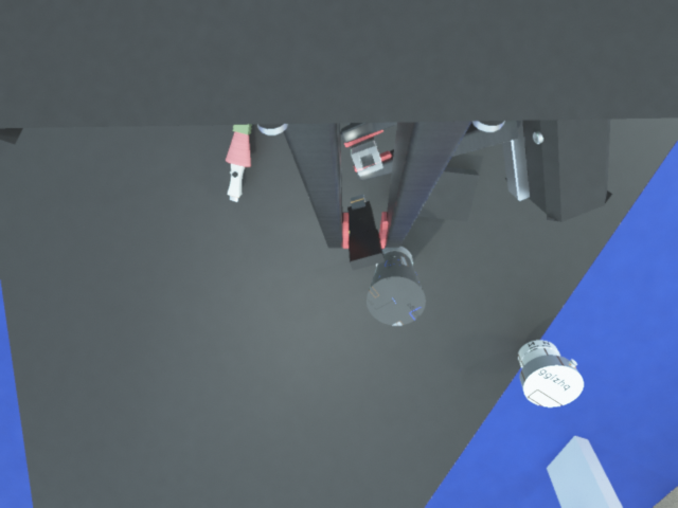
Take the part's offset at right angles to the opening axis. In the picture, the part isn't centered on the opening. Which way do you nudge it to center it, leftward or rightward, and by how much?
Rightward, 6 mm

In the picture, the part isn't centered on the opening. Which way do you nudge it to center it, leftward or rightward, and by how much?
Rightward, 6 mm

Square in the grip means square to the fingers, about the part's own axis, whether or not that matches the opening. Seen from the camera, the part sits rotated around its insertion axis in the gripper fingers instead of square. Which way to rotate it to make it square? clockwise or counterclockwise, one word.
clockwise

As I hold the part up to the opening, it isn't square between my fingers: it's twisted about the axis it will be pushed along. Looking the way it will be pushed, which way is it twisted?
Counterclockwise

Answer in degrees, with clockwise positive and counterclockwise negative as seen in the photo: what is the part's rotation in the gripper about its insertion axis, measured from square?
-17°

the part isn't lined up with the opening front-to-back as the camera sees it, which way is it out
back, away from the camera

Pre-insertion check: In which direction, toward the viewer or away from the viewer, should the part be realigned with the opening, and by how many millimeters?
Toward the viewer, 6 mm

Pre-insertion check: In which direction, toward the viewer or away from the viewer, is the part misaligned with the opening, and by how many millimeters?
Away from the viewer, 6 mm
